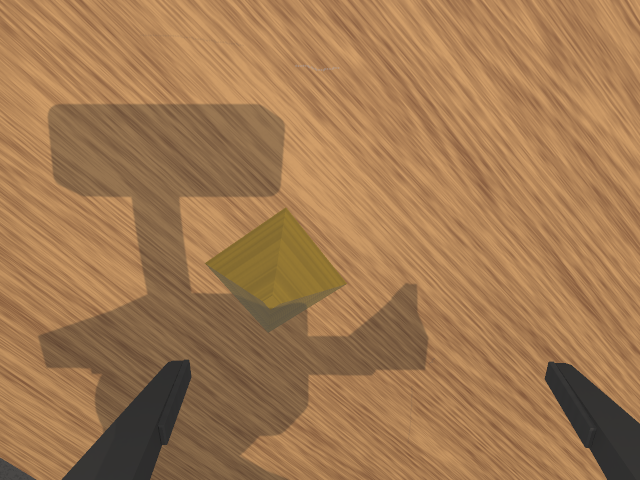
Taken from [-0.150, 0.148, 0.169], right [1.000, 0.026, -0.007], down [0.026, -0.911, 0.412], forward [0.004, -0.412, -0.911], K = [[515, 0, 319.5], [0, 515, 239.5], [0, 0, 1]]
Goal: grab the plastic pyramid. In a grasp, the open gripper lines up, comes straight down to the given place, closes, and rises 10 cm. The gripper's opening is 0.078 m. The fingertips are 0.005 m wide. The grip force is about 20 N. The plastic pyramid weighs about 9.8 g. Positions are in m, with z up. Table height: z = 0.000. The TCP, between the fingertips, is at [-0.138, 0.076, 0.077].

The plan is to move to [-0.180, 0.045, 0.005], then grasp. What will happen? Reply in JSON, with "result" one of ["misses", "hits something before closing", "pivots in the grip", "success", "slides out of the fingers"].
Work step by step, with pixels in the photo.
Open fingertips: [130, 309] and [339, 310]
Their height above the table: 0.005 m
Way in: clear.
The fingers overlap it by 0.009 m from their tips.
They meet a corner or a slope.
That's too steep for friction to hold.
Answer: {"result": "slides out of the fingers"}

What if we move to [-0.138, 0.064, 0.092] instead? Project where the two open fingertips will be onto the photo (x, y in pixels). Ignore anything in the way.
[178, 461] and [562, 463]
